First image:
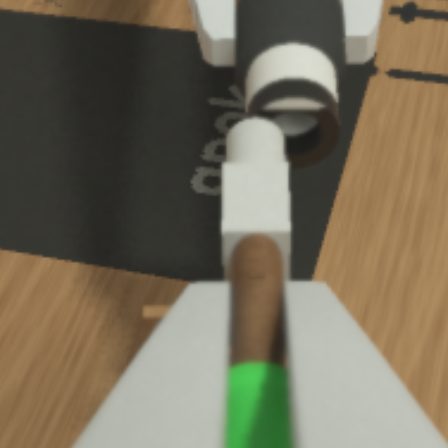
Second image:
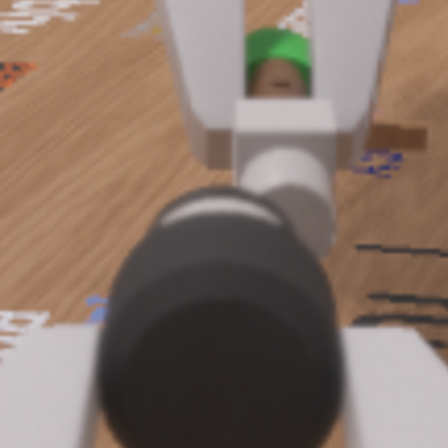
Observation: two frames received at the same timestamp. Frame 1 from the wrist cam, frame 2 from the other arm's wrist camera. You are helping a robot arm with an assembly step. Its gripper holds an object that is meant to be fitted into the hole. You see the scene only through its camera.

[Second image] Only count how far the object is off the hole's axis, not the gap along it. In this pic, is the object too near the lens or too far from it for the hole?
Too near
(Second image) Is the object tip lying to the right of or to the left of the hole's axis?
Right
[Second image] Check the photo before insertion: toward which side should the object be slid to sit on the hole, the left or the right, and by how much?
The left, 4.4 mm
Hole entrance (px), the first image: (293, 134)
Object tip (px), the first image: (255, 139)
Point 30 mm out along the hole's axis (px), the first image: (302, 336)
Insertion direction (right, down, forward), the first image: [0.07, -0.71, 0.70]
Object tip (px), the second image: (288, 228)
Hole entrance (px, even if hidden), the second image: (220, 264)
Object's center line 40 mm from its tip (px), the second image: (274, 98)
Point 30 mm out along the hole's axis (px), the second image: (220, 154)
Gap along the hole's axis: 2.6 mm
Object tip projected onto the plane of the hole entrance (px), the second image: (289, 239)
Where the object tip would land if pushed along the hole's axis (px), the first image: (254, 123)
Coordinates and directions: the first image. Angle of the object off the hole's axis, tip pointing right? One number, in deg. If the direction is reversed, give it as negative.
0
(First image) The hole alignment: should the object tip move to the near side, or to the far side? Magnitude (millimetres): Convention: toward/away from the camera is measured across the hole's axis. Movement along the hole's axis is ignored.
Far side, 1.8 mm
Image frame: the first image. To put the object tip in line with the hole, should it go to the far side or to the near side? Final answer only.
Far side
